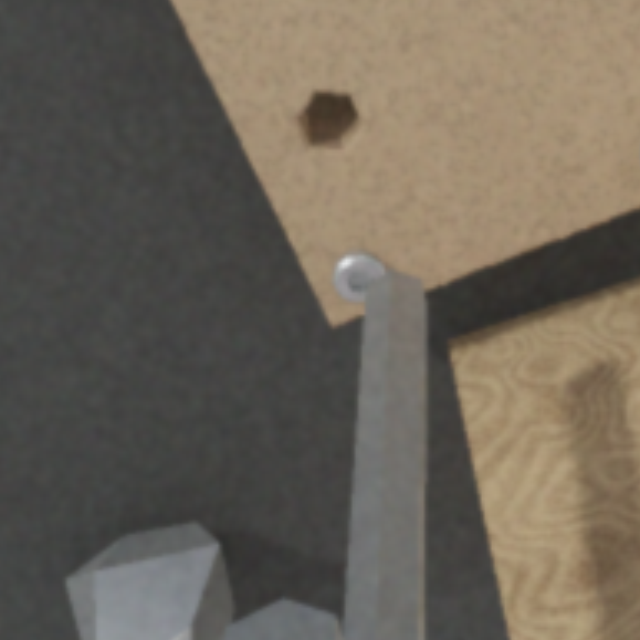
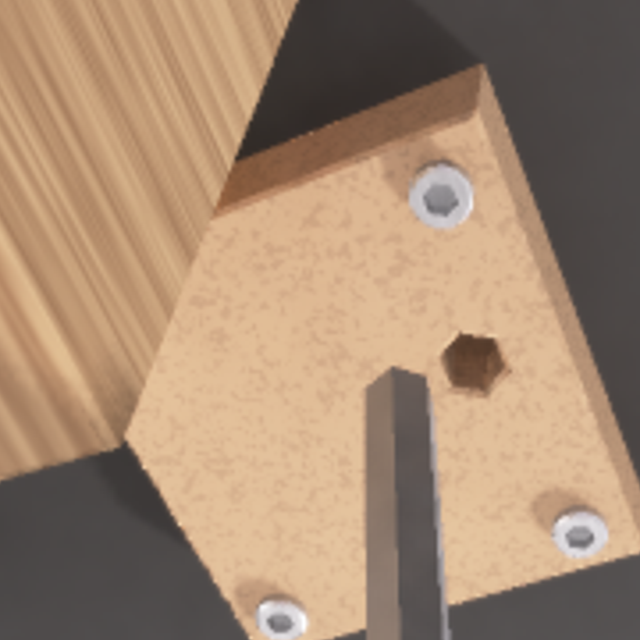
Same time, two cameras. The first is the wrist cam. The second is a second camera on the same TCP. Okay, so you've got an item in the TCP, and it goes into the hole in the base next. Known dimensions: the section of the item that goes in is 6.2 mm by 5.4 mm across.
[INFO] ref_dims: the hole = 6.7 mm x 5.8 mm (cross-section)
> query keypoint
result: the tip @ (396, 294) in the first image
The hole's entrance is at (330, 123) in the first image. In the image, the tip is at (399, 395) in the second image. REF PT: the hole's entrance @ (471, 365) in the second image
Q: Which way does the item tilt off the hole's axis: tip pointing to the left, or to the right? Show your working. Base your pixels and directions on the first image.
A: Tip at (396, 294)
30 mm back along its center line: (389, 493)
If it were straight, that would be at (430, 491)
The difference has a component of 40.5 px to the left
At about 12.39 px/mm, that's 40.5 / 12.39 = 3.3 mm
Its rear end leans asin(3.3 / 30) = 6° that way, so its tip points to the right
So: Right
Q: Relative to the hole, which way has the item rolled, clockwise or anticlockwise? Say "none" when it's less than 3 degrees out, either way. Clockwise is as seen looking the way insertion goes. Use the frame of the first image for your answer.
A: Clockwise
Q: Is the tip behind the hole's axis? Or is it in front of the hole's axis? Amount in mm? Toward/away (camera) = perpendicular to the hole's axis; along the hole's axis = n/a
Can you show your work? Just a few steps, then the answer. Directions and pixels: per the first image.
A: The first image: tip at (396, 294), hole at (330, 123)
The second image: tip at (399, 395), hole at (471, 365)
Let g be the gap along the axis, d the offset away from the first image's camera, and s the offset to the right in the first image
s ≈ 4.0 mm
In the first image it looks 16.1 mm out along the axis: 0.42 g + 0.91 d - 0.03 s = 16.1
In the second image it looks 3.1 mm out along the axis: 0.5 g - 0.84 d + 0.19 s = 3.1
Solving: g = 19.5 mm, d = 8.8 mm
So: Behind, 8.8 mm
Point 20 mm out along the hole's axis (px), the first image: (342, 219)
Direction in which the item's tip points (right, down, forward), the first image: [0.03, -0.71, 0.71]
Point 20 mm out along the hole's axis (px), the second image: (459, 481)
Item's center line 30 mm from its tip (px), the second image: (407, 618)
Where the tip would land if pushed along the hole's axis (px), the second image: (418, 284)
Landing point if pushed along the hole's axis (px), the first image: (380, 196)
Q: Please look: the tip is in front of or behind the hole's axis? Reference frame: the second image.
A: In front
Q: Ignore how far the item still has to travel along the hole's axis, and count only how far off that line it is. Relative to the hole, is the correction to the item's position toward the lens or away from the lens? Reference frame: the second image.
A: Away from the lens
